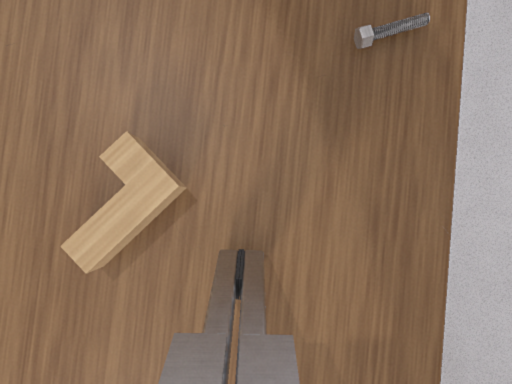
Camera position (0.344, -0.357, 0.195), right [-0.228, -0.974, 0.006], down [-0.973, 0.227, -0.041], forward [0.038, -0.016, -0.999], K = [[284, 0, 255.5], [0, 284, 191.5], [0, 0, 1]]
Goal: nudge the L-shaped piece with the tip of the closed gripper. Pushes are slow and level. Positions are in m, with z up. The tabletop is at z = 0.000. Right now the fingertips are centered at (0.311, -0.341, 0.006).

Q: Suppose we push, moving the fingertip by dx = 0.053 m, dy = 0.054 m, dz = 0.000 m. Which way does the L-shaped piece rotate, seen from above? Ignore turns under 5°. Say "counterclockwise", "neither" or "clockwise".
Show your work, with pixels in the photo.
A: The push goes from (241, 258) to (144, 199).
In the photo, it goes mostly left.
The center of mass is at (128, 202).
The push's line passes above the center of mass.
Pushing left, above the center of mass, turns it counterclockwise.
Answer: counterclockwise
